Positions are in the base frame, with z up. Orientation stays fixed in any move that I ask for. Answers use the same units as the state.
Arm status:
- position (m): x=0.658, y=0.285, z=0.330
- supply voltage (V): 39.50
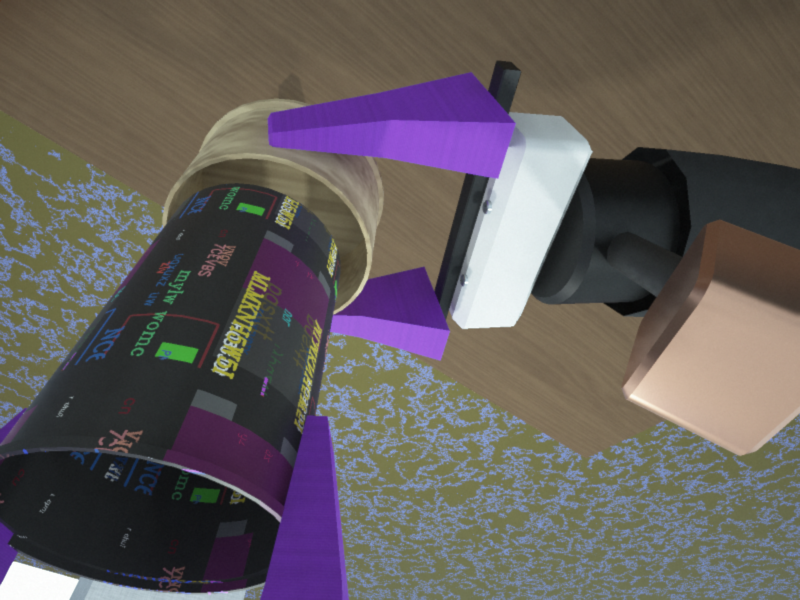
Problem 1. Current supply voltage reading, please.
39.50 V
